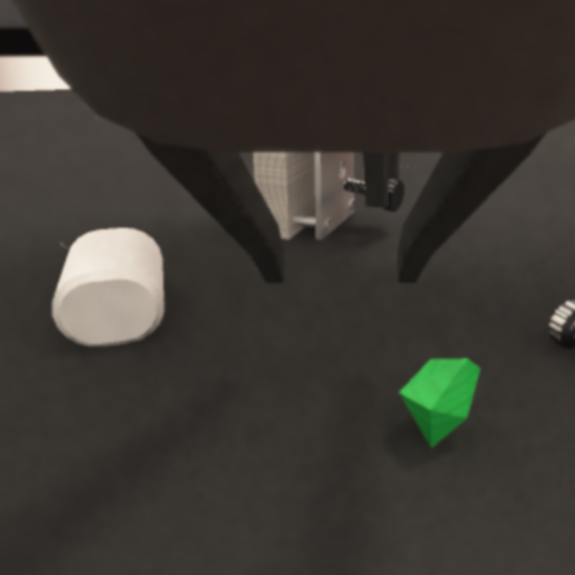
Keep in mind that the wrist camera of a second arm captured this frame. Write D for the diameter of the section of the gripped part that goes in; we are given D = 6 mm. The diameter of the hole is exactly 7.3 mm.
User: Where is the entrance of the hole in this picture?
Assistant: [342, 169]
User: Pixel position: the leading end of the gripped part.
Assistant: [346, 184]
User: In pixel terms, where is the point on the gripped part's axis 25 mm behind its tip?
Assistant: [395, 195]
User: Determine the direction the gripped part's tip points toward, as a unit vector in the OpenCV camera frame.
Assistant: [-0.86, -0.26, 0.44]
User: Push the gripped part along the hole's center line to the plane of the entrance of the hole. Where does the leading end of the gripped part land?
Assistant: [342, 184]
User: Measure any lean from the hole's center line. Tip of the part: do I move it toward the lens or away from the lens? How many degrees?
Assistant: Toward the lens, 8.0°
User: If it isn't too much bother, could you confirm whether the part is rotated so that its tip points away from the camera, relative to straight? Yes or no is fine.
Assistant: Yes
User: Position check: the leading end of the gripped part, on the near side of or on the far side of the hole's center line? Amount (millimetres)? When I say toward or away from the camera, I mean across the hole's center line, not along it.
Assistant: Far side, 1.7 mm
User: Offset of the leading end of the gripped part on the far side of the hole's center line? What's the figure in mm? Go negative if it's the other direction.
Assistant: +1.7
